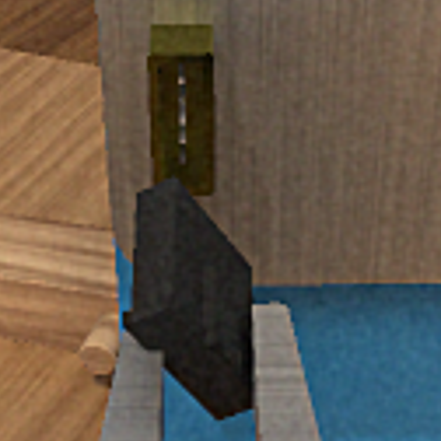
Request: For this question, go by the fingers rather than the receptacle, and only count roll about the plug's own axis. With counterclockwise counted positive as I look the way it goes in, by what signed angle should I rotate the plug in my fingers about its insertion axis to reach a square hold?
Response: -31°
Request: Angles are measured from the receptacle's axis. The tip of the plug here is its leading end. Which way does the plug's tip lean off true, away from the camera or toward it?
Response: Toward
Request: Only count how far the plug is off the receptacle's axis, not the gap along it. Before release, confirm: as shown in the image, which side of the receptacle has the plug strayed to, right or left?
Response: Right
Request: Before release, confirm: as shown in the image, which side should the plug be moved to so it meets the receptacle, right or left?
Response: Left
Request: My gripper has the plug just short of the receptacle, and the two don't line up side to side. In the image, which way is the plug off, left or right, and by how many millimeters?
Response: Right, 1.9 mm
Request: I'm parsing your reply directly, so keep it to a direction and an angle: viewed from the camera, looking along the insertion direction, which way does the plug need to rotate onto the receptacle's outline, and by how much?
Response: clockwise 31°
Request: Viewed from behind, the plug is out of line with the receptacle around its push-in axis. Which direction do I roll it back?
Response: Clockwise
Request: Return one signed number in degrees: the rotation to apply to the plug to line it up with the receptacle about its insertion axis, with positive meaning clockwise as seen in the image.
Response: 31
